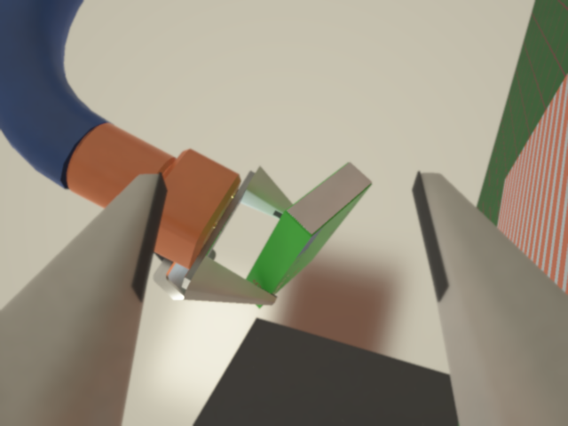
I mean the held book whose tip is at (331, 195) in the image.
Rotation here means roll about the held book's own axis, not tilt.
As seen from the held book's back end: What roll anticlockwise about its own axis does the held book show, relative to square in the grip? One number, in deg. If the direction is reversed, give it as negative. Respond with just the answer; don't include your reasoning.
21
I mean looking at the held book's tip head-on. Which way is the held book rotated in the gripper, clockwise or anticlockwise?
clockwise
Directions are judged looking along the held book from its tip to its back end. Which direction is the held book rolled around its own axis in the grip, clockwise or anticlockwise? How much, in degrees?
clockwise, 21 degrees
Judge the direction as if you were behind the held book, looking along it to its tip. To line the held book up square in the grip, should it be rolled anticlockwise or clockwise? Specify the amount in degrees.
clockwise, 21 degrees
